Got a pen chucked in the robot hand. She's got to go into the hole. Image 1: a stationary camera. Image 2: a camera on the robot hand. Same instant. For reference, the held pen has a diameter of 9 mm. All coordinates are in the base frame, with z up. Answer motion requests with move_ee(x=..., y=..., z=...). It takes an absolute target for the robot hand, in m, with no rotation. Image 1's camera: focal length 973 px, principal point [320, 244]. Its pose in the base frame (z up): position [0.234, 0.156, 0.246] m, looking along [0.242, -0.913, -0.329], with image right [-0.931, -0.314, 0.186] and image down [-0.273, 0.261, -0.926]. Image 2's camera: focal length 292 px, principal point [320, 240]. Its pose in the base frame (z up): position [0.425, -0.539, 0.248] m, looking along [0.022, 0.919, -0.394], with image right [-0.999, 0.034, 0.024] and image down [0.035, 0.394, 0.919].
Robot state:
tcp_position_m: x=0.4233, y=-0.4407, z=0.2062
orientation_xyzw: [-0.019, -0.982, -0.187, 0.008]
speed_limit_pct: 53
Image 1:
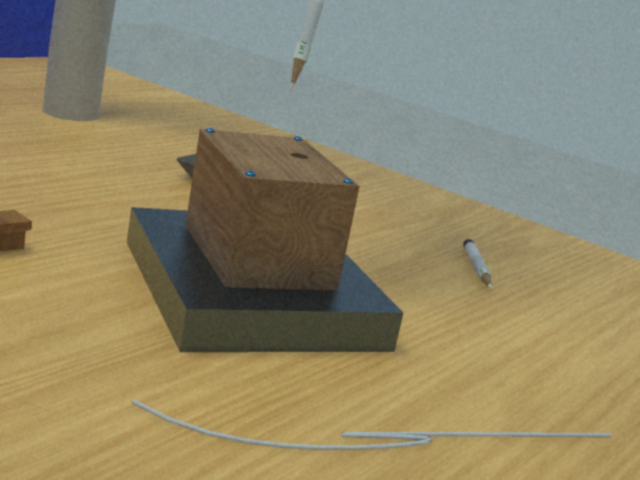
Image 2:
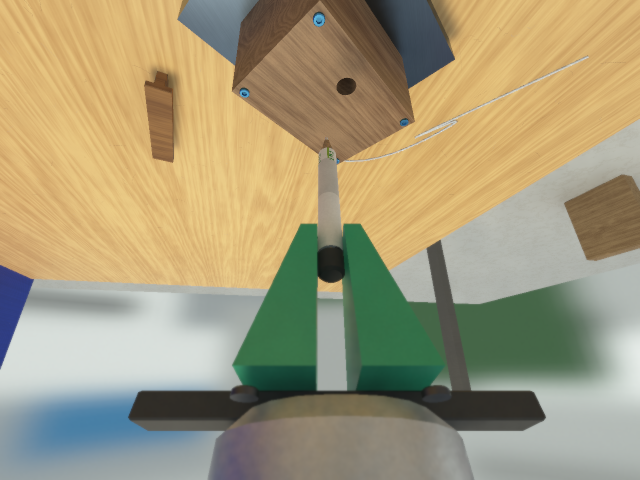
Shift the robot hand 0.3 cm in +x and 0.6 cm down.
move_ee(x=0.4263, y=-0.4407, z=0.2002)
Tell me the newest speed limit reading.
53%
